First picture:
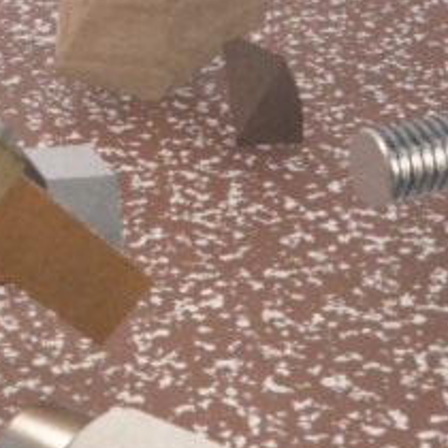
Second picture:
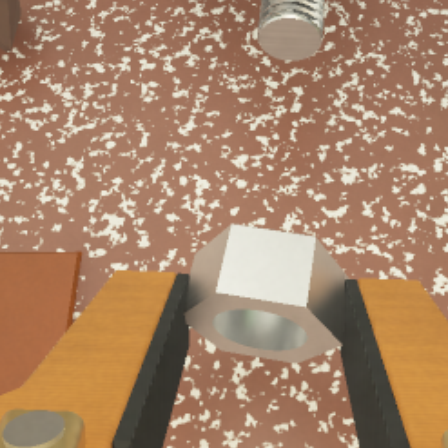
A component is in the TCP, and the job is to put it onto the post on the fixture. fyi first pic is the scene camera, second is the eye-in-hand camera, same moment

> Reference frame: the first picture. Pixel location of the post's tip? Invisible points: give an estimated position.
[367, 168]

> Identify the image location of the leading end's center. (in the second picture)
[271, 264]

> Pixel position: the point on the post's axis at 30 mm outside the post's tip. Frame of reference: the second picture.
[277, 185]

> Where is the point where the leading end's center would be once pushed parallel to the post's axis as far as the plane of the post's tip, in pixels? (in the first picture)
[367, 168]

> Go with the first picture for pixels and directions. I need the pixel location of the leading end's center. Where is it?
[98, 223]

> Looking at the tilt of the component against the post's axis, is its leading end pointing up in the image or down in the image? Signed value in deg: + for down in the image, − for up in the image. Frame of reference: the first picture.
7.0

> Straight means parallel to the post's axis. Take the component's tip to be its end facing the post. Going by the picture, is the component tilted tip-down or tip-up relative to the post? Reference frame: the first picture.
tip-down

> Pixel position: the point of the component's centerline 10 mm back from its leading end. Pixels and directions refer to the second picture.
[259, 329]

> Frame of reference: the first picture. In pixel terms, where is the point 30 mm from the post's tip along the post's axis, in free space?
[181, 206]

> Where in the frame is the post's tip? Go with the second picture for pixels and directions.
[289, 40]

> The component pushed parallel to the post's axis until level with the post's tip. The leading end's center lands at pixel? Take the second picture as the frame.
[289, 40]
